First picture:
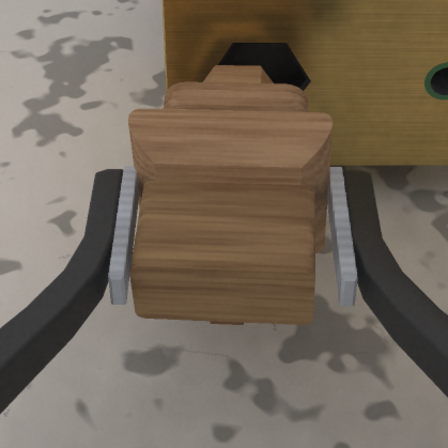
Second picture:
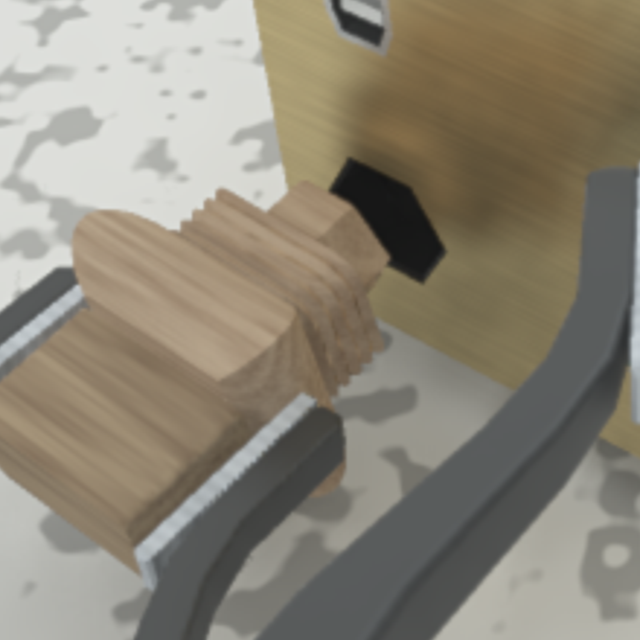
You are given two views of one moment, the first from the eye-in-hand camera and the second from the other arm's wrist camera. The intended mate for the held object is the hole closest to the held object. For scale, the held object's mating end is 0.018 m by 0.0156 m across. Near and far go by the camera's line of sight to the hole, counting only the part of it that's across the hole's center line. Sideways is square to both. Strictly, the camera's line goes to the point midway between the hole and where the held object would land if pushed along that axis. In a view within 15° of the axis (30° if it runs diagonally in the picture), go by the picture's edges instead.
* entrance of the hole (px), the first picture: (258, 81)
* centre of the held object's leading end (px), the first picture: (238, 94)
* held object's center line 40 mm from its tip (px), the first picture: (225, 254)
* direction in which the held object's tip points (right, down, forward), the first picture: [0.08, -0.69, 0.72]
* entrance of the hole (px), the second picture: (386, 221)
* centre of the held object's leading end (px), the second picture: (341, 230)
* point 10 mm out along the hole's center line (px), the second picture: (335, 266)
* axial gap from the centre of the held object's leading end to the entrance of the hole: 4.3 mm
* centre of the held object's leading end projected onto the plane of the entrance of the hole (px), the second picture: (363, 211)
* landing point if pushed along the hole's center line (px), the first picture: (238, 82)
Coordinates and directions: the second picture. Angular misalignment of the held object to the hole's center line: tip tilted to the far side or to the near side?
near side
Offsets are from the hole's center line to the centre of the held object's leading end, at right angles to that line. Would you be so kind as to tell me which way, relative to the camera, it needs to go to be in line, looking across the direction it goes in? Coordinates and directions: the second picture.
Toward the camera
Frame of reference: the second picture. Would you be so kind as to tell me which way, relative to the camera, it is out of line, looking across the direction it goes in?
Away from the camera
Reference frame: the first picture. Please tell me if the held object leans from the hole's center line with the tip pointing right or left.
right
